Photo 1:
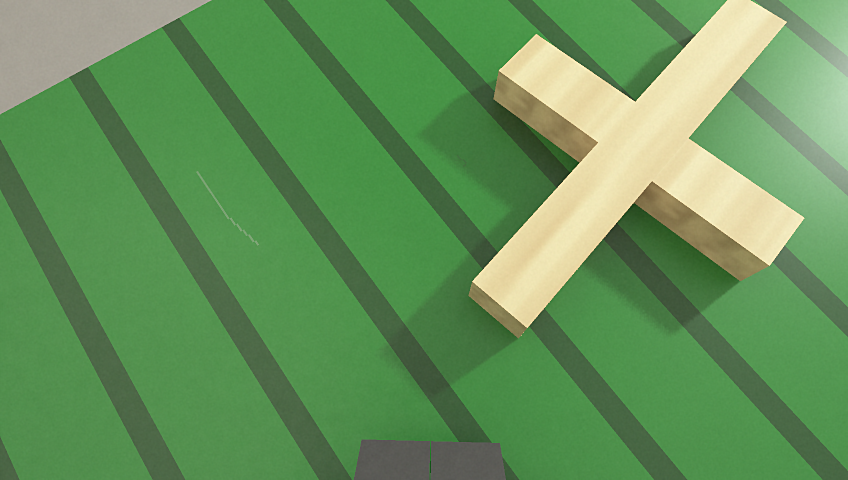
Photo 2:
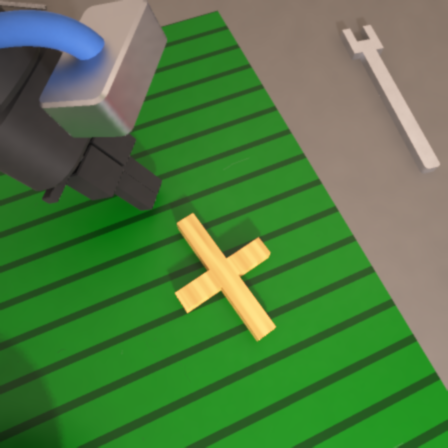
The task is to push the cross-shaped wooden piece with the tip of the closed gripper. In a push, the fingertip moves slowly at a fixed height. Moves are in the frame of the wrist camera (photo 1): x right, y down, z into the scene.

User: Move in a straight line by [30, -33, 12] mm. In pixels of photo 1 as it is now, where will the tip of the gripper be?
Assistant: [570, 287]

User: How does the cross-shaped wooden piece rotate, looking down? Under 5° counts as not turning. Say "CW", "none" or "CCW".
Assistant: none
